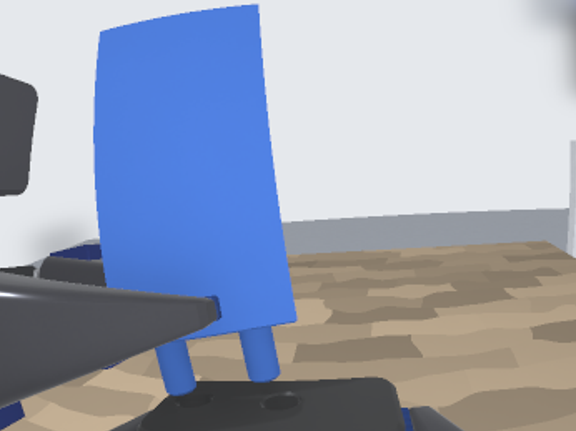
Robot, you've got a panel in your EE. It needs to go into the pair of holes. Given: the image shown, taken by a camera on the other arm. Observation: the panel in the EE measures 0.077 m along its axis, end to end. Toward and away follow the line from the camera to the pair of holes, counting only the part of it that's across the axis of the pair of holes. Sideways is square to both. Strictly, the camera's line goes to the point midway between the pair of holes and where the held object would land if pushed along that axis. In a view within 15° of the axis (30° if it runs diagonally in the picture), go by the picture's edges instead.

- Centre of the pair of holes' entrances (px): (235, 400)
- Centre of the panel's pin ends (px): (223, 384)
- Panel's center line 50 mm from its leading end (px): (183, 140)
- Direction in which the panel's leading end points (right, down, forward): [0.15, 0.99, 0.04]
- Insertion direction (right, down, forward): [0.07, 1.00, 0.07]
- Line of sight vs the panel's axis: 71.4°
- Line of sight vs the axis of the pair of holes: 65.4°
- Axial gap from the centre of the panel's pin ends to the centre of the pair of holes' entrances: 1.3 mm
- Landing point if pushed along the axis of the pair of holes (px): (224, 390)

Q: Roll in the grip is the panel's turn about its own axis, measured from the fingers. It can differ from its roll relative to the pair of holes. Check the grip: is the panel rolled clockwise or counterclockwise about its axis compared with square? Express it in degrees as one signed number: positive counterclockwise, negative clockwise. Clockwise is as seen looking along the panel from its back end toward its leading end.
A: +14.0

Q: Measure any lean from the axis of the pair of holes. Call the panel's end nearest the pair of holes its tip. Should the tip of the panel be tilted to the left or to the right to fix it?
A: The tip should be tilted to the left.

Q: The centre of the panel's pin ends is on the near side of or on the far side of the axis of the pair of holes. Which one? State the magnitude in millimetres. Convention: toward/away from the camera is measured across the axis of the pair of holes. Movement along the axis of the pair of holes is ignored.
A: Far side, 5.7 mm

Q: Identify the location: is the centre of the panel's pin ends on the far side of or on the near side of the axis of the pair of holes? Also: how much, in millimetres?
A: Far side, 5.7 mm

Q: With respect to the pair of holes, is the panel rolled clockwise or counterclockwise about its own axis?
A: Counterclockwise

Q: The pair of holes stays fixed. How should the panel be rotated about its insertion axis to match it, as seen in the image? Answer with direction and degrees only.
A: clockwise 14.0 degrees

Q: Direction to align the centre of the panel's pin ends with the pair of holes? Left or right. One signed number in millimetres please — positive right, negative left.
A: +2.0

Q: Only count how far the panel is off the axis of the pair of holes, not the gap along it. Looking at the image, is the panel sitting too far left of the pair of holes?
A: Yes

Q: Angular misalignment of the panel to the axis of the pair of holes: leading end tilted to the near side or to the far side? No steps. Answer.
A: Near side
